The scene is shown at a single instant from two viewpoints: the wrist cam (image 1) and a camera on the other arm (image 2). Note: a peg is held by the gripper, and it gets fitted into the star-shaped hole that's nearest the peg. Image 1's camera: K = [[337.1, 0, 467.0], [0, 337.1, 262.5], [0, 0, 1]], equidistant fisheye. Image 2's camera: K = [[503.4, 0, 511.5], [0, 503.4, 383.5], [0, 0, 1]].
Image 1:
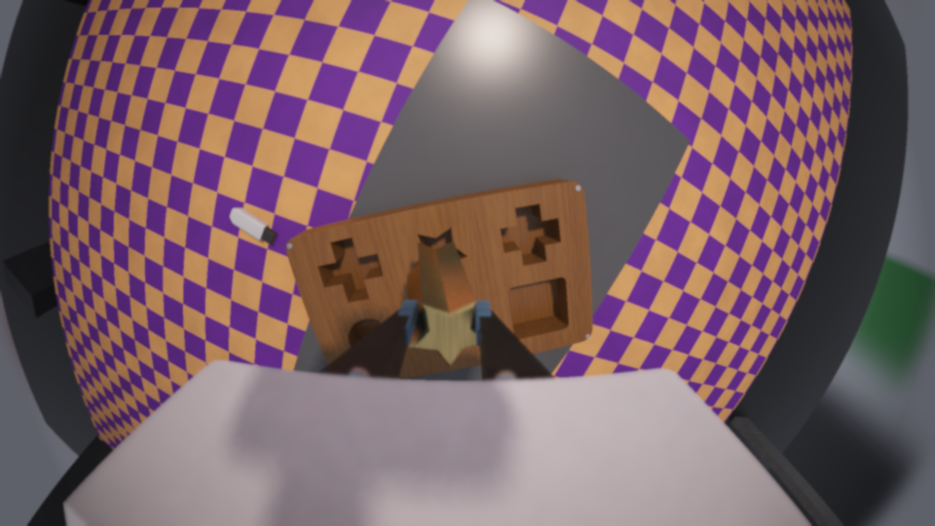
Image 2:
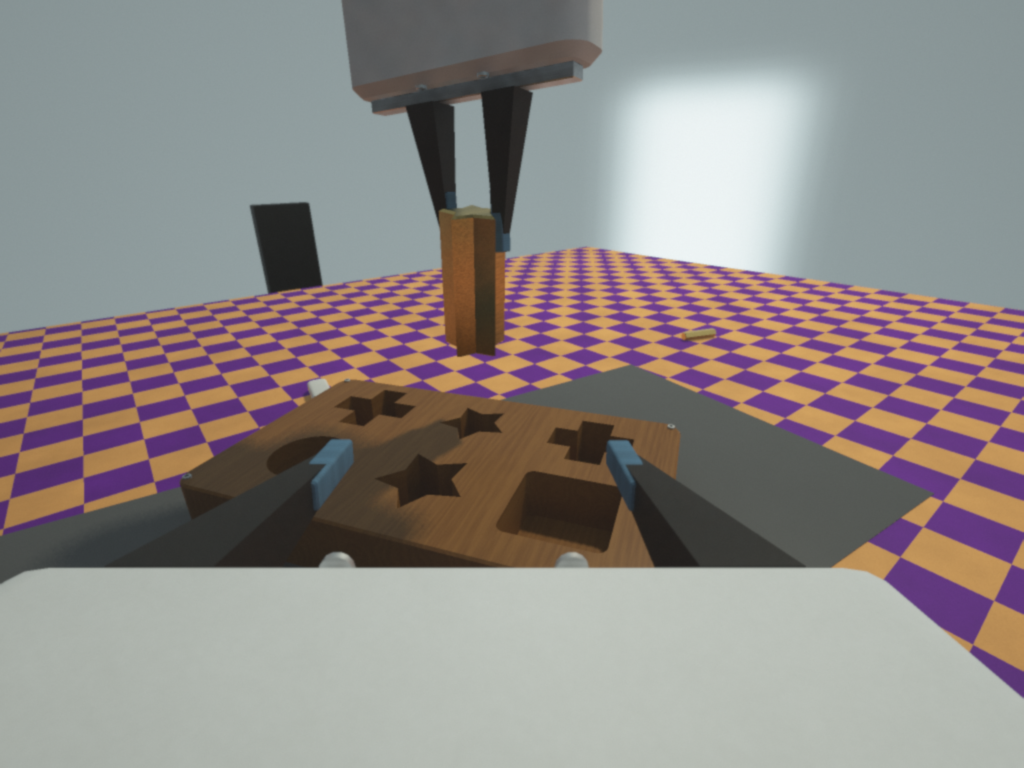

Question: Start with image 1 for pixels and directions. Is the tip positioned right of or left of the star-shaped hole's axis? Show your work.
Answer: Tip at (435, 263), star-shaped hole at (439, 253)
Gap along the axis ≈ 44.4 mm
Pushed straight in, it lands at (436, 244)
Its miss has a component of 2.5 px left
Scale that way ≈ 1.4 px/mm
Offset = 2.5 / 1.4 = 1.8 mm
Answer: Left

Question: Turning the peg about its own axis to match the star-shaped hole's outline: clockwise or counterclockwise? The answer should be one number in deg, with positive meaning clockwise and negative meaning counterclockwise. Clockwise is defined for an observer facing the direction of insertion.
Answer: -11

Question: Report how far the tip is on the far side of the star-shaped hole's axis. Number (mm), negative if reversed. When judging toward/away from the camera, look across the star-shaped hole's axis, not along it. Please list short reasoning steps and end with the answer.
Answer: Image 1: tip at (435, 263), star-shaped hole at (439, 253)
Image 2: tip at (475, 346), star-shaped hole at (474, 422)
Let g be the gap along the axis, d the offset away from image 1's camera, and s the offset to the right in image 1
s ≈ -1.8 mm
In image 1 it looks 6.3 mm out along the axis: 0.27 g + 0.96 d + 0.01 s = 6.3
In image 2 it looks 42.1 mm out along the axis: 0.89 g - 0.36 d - 0.29 s = 42.1
Solving: g = 44.3 mm, d = -5.9 mm
Answer: -5.9

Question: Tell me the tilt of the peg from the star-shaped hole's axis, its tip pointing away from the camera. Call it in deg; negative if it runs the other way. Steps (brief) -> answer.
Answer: If it were straight, the peg would be seen about 18° from end-on
It's seen about 23° from end-on
Its rear end leans 23 - 18 = 5° away from the camera, so its tip points towards the camera
Answer: -5

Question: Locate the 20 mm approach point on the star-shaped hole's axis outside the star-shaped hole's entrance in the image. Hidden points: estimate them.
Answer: (438, 261)

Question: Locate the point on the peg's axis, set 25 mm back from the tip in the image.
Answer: (439, 282)

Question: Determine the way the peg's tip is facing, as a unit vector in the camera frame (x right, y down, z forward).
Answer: [-0.16, -0.38, 0.91]

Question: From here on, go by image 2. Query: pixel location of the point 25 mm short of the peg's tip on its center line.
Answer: (474, 304)

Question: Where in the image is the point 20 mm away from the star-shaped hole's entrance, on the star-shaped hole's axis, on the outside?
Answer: (473, 391)

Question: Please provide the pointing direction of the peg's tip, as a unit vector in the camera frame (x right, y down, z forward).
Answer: [-0.02, 0.86, 0.50]

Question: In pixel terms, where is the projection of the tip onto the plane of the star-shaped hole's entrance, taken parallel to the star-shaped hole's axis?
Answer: (478, 417)
